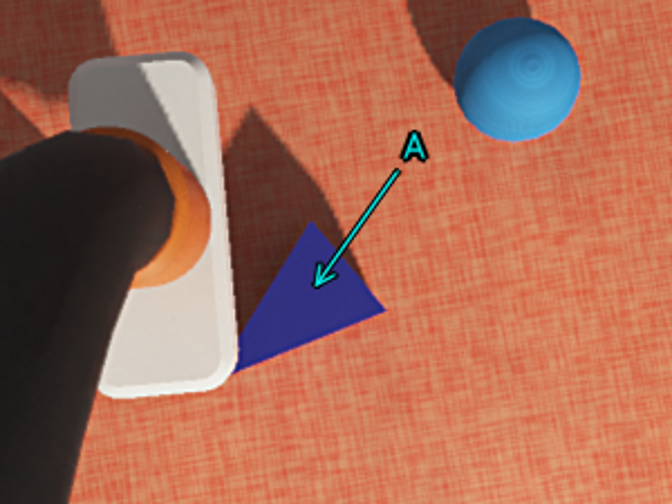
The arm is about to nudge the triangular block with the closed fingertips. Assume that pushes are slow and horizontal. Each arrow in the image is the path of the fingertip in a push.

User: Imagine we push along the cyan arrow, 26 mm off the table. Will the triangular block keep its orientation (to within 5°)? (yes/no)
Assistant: yes
